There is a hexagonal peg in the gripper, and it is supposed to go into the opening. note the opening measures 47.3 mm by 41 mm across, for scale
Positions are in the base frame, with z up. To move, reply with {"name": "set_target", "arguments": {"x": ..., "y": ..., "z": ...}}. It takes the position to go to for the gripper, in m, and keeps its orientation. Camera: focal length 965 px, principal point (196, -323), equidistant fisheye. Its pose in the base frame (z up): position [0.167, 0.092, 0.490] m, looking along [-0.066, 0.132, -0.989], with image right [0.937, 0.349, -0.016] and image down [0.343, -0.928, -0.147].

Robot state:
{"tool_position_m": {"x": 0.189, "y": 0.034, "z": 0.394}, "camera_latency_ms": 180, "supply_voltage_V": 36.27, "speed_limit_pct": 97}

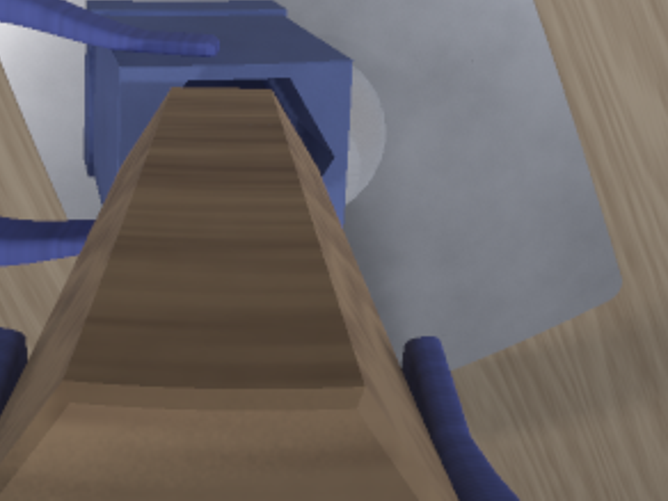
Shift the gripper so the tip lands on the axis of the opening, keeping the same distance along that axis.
{"name": "set_target", "arguments": {"x": 0.196, "y": 0.033, "z": 0.393}}
